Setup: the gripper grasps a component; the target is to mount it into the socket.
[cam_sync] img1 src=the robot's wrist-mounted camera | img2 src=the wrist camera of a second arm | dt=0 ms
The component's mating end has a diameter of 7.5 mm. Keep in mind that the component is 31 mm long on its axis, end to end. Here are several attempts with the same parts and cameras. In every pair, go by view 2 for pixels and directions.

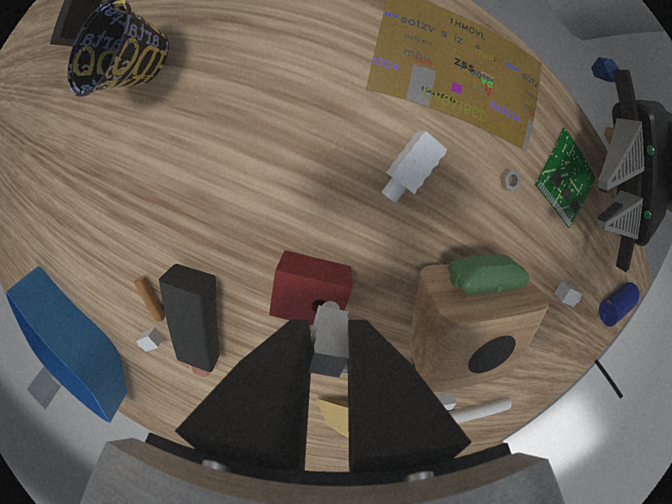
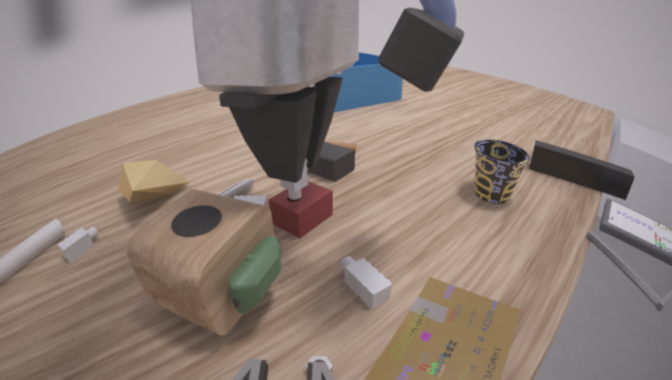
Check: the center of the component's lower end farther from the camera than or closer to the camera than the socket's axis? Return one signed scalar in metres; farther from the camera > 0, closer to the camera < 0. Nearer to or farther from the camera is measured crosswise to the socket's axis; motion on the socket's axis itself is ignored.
-0.006
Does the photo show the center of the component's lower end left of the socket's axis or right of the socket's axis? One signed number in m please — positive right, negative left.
0.001
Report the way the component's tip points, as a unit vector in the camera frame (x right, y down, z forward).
[0.01, 0.87, 0.49]

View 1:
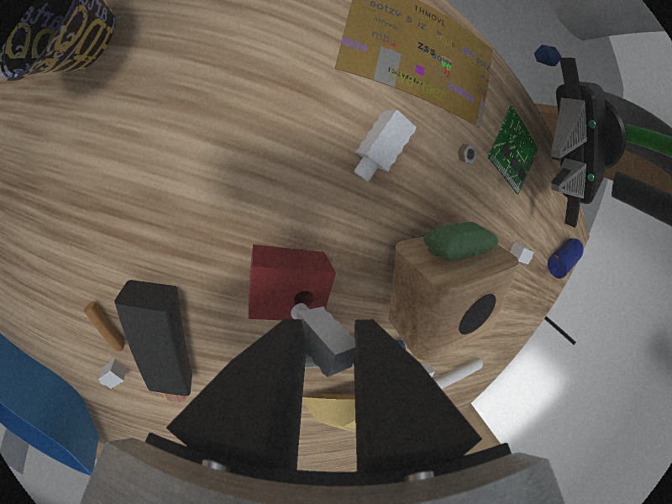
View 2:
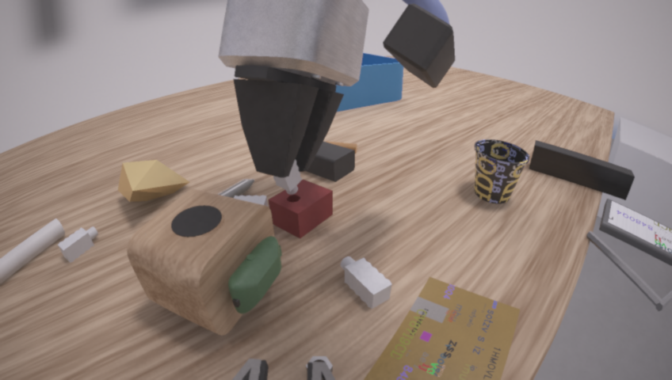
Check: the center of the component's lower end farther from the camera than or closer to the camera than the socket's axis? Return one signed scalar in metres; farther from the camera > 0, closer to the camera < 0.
0.004
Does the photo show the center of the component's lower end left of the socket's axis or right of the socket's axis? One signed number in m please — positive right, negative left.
0.000
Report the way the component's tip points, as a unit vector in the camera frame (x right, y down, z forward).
[0.17, 0.68, 0.72]

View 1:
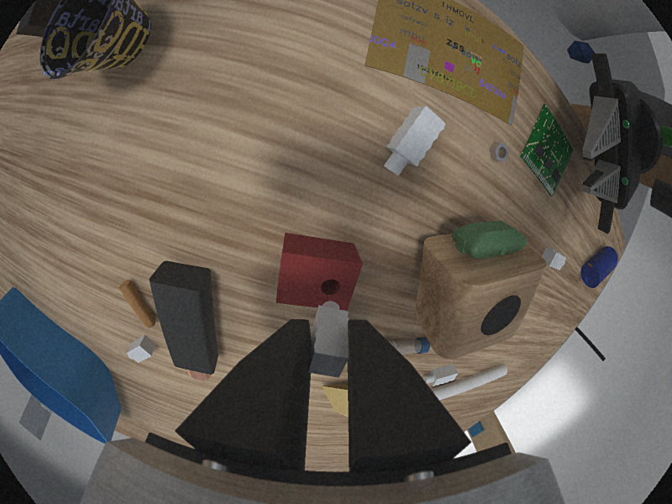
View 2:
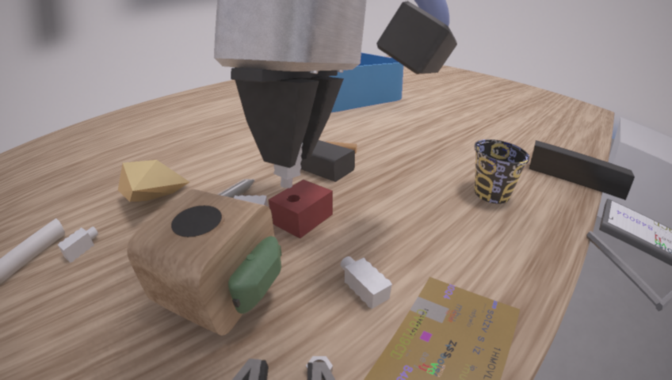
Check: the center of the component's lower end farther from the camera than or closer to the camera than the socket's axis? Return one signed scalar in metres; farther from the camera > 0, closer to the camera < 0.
0.004
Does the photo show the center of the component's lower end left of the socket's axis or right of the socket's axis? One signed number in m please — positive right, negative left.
-0.004
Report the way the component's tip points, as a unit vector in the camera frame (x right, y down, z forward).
[-0.09, 0.92, 0.39]

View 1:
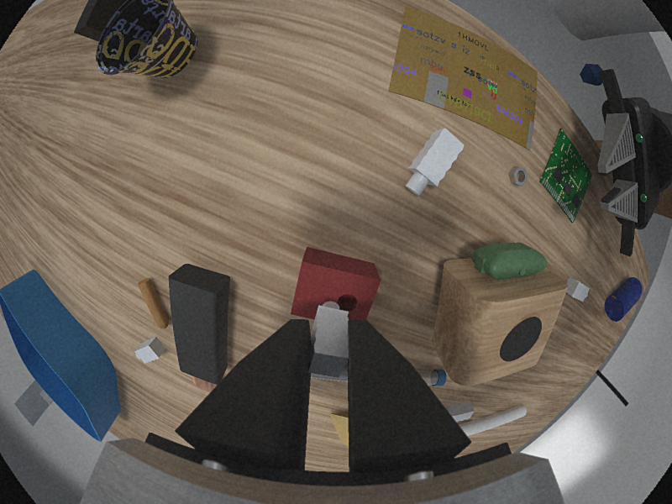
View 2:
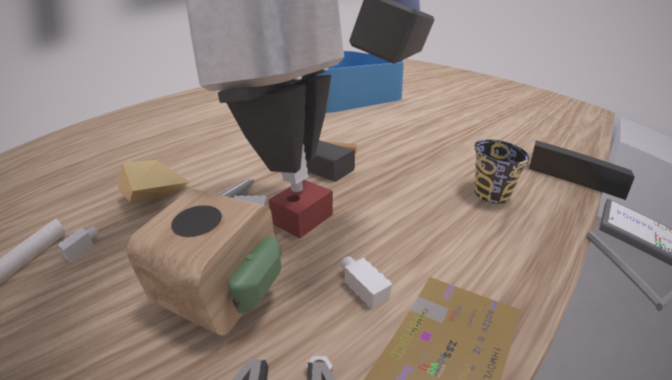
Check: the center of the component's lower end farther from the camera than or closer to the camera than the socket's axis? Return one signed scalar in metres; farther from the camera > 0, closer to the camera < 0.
0.007
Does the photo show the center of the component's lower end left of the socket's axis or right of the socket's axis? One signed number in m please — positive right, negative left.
0.003
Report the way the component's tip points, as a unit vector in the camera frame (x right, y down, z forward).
[0.11, 0.90, 0.43]

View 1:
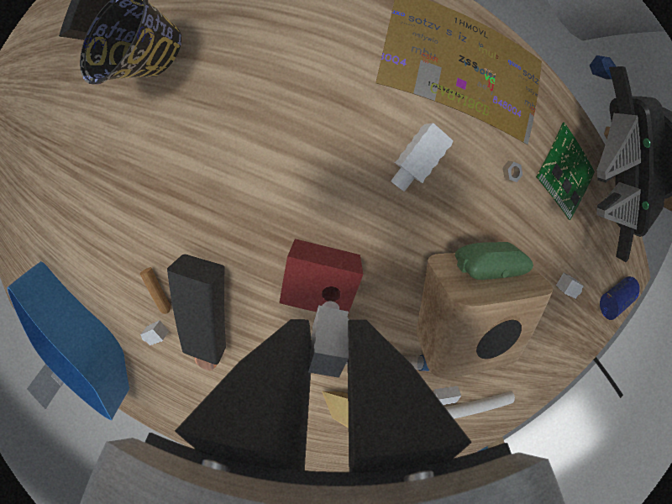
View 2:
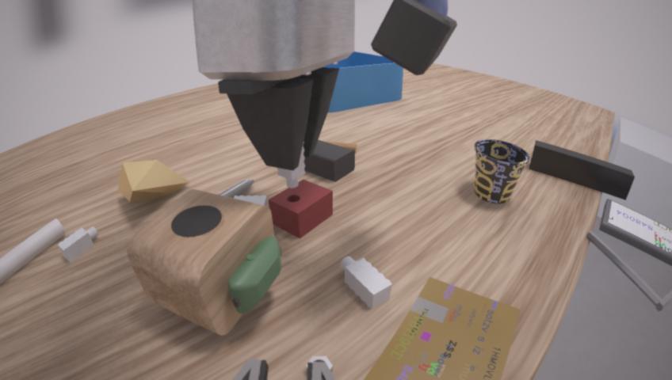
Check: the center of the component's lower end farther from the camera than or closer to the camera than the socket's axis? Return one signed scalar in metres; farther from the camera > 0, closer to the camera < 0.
0.000
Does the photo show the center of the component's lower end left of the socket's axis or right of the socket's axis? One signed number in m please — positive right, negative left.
0.000
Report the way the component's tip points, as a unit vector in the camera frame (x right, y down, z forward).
[0.01, 0.87, 0.49]

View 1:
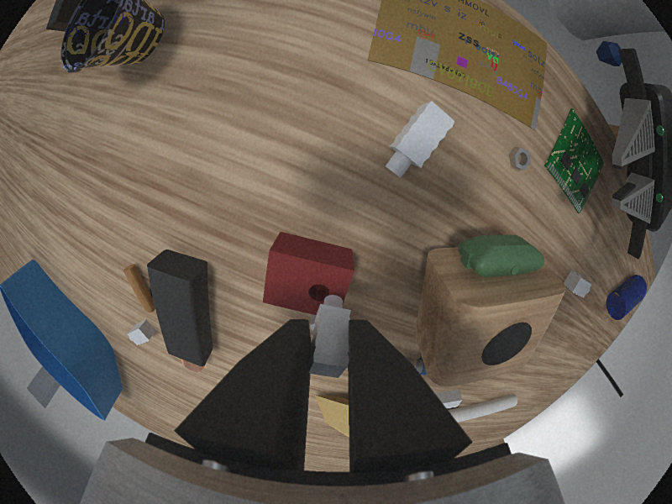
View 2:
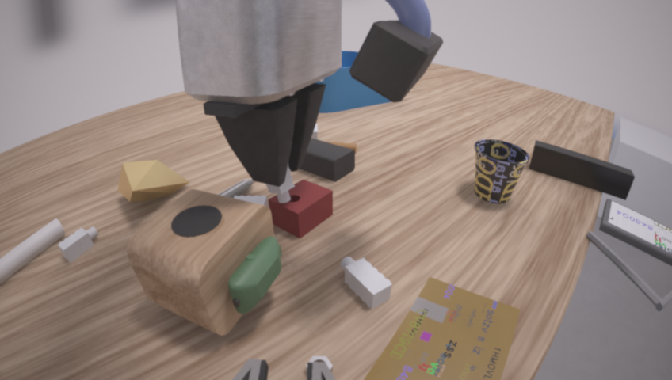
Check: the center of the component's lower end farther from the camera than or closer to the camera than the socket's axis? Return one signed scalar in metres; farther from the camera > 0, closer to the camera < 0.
-0.003
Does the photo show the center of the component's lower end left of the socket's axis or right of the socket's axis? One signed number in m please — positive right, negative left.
-0.006
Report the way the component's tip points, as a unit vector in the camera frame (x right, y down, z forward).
[0.22, 0.91, 0.35]
